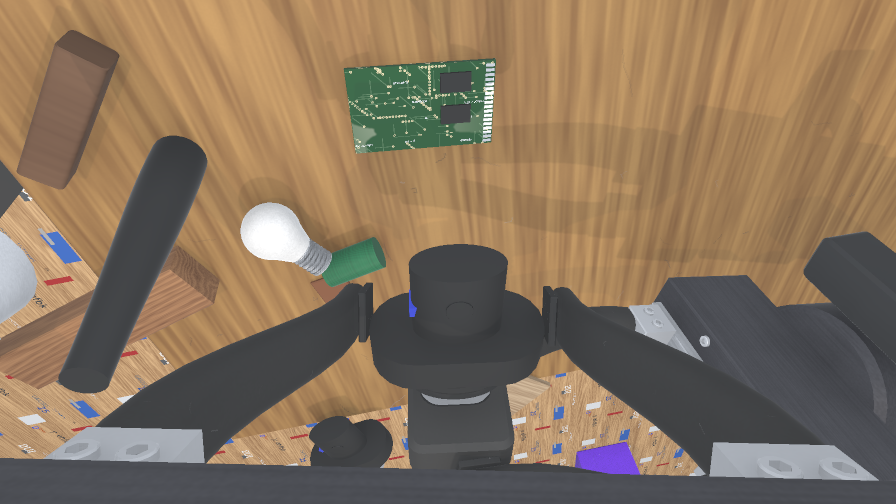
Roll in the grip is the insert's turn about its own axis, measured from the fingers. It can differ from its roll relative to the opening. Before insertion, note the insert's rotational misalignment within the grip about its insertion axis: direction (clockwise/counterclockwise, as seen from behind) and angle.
Counterclockwise, 5°
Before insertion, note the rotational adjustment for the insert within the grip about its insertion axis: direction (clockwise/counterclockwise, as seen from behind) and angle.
Clockwise, 5°
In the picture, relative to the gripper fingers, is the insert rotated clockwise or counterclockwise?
It's rotated counterclockwise.
